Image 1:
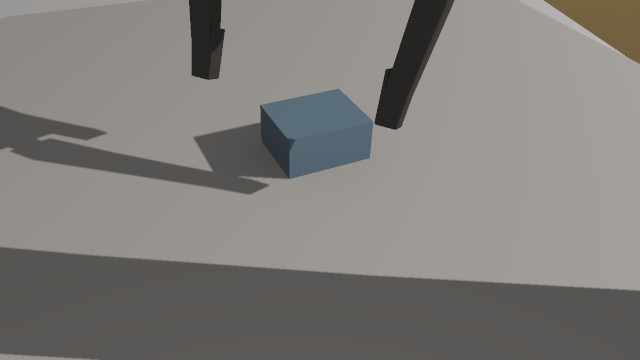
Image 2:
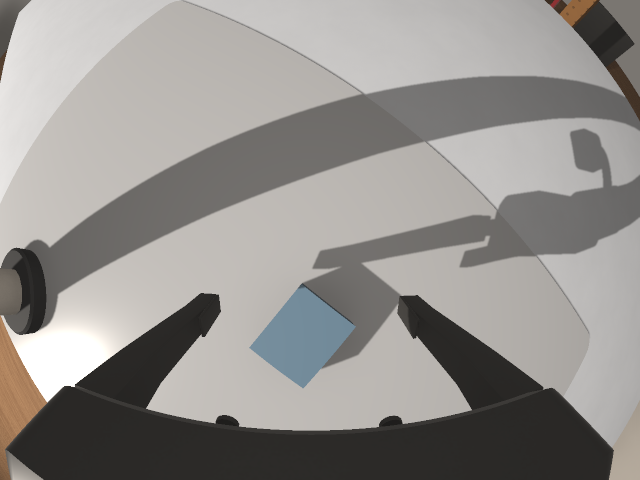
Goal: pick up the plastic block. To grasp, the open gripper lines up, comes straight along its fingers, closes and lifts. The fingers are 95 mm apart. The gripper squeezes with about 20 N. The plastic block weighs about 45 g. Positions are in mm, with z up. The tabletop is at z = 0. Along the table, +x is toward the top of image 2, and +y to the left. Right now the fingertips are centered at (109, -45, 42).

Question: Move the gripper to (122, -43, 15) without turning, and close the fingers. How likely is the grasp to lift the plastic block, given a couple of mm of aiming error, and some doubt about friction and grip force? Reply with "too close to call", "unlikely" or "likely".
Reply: unlikely

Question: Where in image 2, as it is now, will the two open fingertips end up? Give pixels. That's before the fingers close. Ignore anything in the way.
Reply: (229, 277) and (381, 279)

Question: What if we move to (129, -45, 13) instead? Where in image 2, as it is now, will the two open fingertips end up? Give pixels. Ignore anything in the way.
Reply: (234, 266) and (383, 268)

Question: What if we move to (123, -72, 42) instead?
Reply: (269, 276) and (441, 276)

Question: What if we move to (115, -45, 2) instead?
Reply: (238, 288) and (379, 289)

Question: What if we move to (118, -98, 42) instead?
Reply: (318, 286) and (478, 282)
